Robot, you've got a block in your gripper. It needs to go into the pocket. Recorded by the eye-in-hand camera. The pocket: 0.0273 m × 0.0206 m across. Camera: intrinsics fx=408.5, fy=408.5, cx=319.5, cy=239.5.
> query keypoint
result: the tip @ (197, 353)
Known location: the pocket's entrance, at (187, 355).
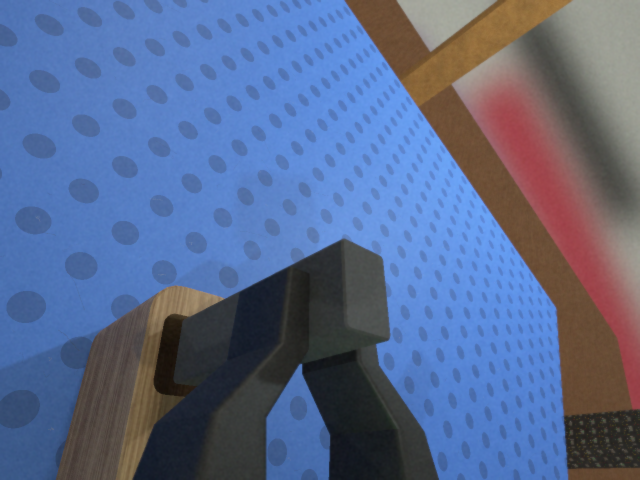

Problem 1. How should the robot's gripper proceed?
It's lined up and straight, so push it straight in.
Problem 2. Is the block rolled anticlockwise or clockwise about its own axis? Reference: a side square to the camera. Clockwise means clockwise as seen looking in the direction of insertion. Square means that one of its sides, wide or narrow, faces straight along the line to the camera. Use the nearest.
Clockwise
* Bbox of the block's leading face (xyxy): [173, 319, 219, 386]
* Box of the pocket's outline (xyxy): [151, 311, 217, 399]
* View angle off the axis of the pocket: 28.6°
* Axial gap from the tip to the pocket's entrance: 0.36 cm
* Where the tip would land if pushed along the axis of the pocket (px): (192, 355)
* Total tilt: 0.2°
